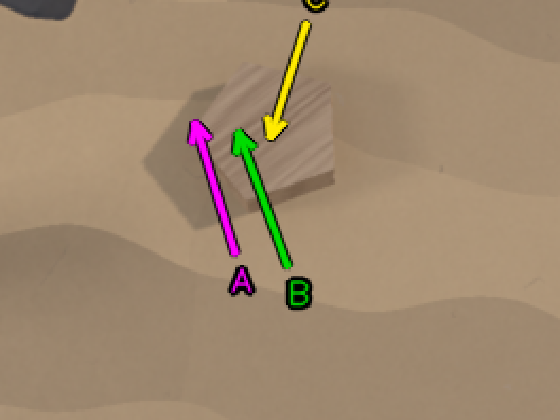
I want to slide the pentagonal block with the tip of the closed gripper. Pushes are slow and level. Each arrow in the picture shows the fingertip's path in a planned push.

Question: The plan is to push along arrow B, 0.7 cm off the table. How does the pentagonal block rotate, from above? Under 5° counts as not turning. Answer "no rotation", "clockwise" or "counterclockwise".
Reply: clockwise
